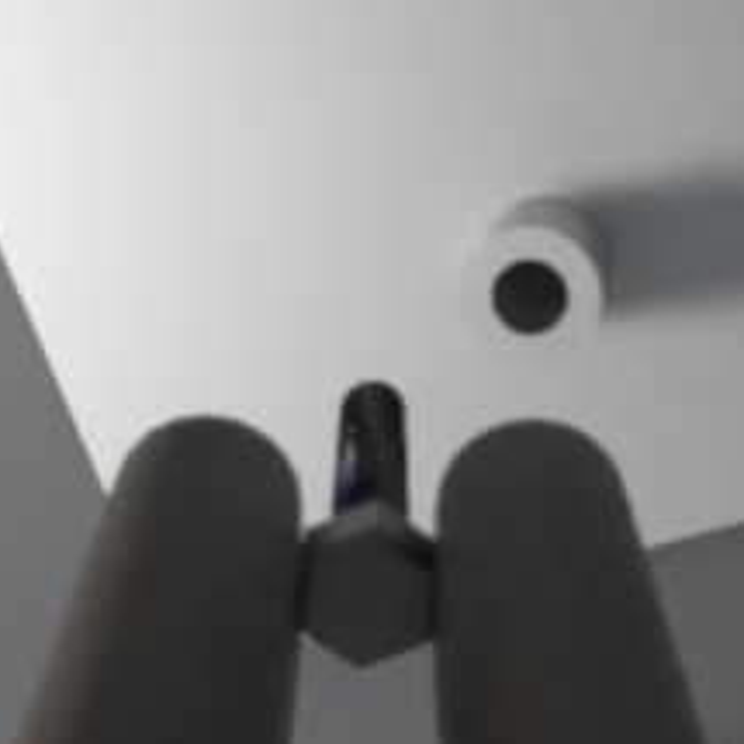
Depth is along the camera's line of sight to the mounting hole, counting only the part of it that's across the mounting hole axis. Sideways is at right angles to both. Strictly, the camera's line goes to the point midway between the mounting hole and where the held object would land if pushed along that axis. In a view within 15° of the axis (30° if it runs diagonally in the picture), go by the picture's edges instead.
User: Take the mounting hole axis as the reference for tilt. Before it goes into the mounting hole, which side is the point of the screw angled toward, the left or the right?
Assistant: It's angled toward the left.

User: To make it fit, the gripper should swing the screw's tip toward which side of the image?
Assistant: Right

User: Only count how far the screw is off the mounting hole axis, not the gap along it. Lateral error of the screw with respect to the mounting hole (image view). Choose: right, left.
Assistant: Left

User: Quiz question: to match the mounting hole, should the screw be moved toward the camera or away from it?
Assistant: Toward it

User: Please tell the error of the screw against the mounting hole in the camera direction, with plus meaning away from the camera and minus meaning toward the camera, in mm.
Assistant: +9.4 mm

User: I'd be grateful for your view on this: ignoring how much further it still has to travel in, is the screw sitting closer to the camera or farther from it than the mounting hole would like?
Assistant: farther
